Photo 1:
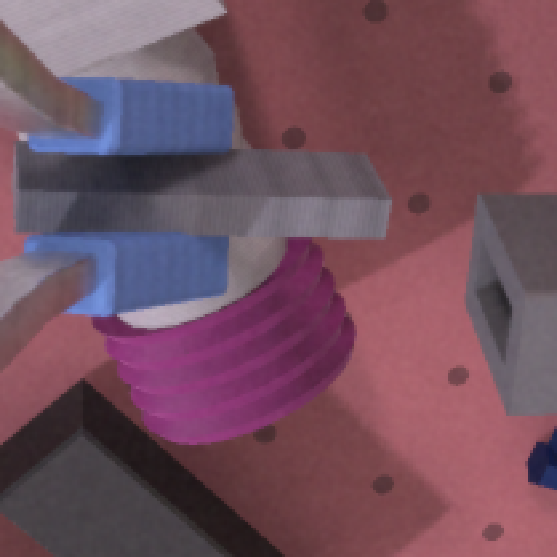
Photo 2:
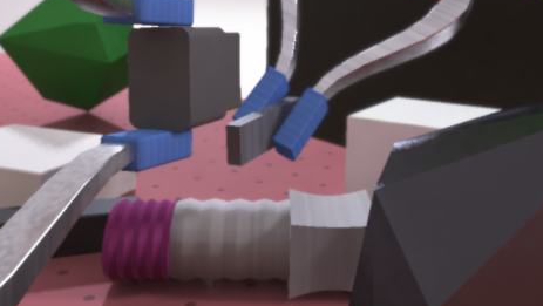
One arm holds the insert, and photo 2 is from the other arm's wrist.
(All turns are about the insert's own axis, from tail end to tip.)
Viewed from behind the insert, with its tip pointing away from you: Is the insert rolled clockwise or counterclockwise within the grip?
Clockwise
